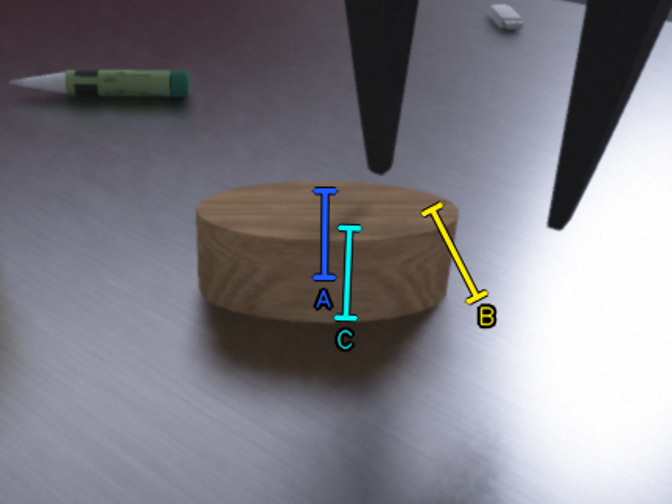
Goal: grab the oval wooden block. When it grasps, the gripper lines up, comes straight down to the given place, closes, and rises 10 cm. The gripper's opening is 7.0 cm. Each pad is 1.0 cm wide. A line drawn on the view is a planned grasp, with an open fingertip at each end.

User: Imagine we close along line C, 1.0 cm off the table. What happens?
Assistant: It's held firmly, and lifts cleanly.
